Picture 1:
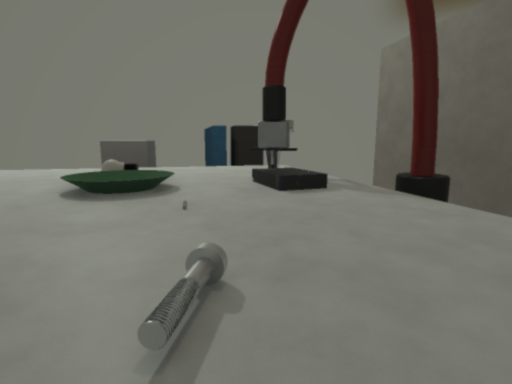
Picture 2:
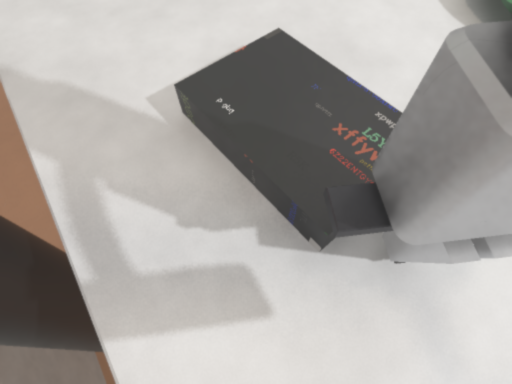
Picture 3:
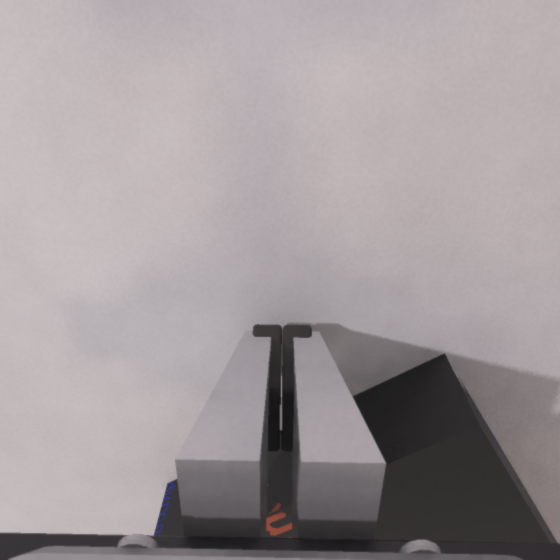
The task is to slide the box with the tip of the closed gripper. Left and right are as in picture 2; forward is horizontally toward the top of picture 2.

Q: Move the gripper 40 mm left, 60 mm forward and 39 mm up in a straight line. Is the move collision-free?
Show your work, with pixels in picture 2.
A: Path of the gripper's tip: (401, 247) to (327, 110)
Height above the table: 8 mm to 47 mm
After 16 mm, a finger hits the box at (372, 196).
Answer: No
